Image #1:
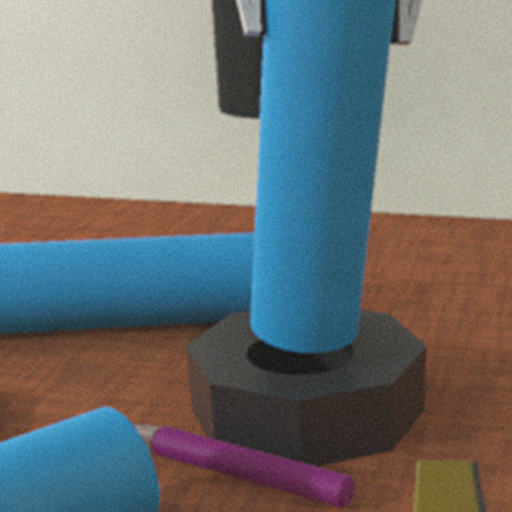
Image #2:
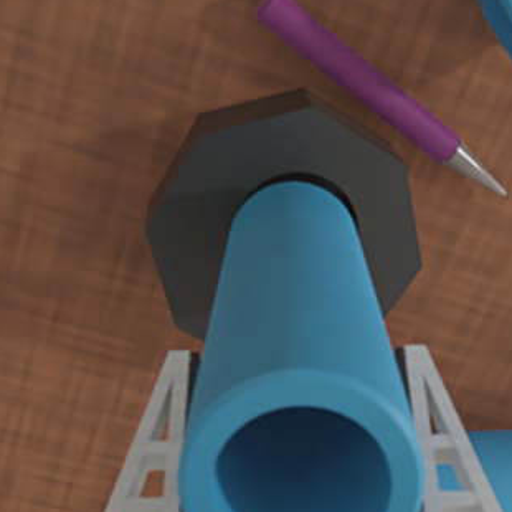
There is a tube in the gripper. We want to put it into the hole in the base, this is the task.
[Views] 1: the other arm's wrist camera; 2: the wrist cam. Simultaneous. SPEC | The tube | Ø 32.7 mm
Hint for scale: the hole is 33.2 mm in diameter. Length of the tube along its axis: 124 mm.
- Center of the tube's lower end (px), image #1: (304, 325)
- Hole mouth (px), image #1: (300, 352)
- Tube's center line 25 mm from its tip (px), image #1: (310, 249)
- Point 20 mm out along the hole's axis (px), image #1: (298, 290)
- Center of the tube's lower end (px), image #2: (293, 246)
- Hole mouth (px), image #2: (295, 233)
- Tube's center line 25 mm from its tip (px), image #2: (294, 273)
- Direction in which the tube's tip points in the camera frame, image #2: [0.00, -0.39, 0.92]
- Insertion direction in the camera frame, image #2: [-0.09, -0.49, 0.87]
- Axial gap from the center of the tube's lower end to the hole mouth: 8.7 mm
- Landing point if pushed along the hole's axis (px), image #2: (289, 234)
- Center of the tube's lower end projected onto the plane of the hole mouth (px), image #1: (305, 351)
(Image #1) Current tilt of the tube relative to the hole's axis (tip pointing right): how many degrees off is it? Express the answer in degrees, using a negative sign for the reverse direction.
-6
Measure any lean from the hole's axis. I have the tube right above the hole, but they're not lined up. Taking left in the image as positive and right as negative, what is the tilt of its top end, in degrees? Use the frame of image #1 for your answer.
-6°
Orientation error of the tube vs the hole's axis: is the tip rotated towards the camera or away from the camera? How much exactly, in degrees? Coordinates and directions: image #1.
6° away
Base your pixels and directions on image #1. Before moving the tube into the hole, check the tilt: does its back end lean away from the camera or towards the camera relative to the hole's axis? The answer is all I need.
Towards
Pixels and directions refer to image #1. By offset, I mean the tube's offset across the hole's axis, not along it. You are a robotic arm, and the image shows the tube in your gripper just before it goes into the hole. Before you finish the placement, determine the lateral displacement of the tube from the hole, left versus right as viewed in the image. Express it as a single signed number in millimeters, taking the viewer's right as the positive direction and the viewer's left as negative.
+1.6 mm
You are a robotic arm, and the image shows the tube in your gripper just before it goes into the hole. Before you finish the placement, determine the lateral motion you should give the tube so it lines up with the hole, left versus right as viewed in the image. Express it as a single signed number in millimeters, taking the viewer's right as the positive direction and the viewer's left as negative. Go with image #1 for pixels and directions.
-1.6 mm
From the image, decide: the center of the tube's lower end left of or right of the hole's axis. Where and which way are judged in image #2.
Left
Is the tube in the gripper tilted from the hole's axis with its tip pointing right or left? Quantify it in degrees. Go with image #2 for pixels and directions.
3° right
